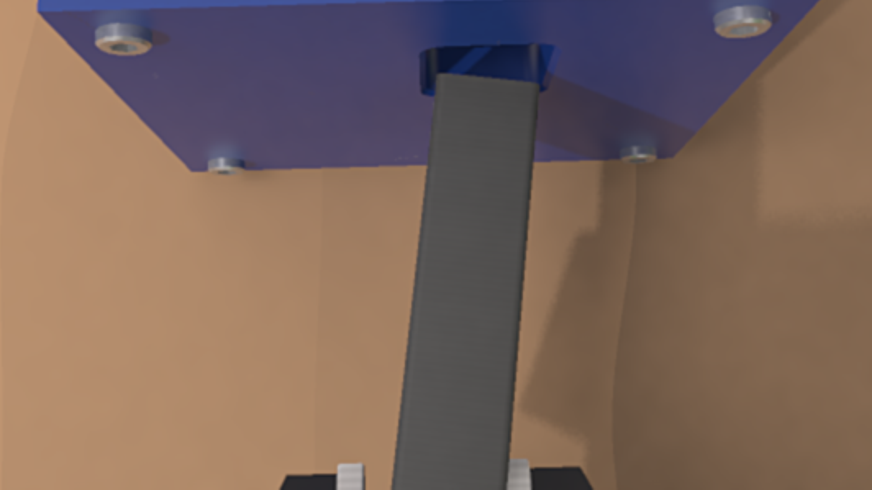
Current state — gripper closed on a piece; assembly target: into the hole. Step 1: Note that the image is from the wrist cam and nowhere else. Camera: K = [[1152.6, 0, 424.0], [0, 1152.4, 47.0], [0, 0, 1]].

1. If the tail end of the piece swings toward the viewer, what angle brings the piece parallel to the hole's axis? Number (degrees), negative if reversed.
-1.2

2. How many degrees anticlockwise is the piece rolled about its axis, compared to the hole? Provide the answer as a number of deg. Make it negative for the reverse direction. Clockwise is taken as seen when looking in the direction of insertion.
0.0

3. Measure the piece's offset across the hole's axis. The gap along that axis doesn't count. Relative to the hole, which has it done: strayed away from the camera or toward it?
away

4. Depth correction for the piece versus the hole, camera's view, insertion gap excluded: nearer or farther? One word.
nearer

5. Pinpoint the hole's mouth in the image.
(487, 72)

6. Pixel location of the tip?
(485, 98)

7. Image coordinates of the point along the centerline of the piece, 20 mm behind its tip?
(465, 301)

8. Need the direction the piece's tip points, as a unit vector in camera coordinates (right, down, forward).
[0.11, -0.94, 0.32]

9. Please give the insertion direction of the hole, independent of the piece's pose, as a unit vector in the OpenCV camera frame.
[-0.03, -0.95, 0.31]

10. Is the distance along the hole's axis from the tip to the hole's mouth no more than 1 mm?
yes

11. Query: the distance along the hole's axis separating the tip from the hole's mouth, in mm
0.9

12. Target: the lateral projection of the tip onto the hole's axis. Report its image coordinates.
(487, 81)

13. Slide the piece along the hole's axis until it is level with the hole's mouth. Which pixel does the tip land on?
(485, 89)

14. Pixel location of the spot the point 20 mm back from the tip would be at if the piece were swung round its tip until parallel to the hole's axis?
(494, 302)
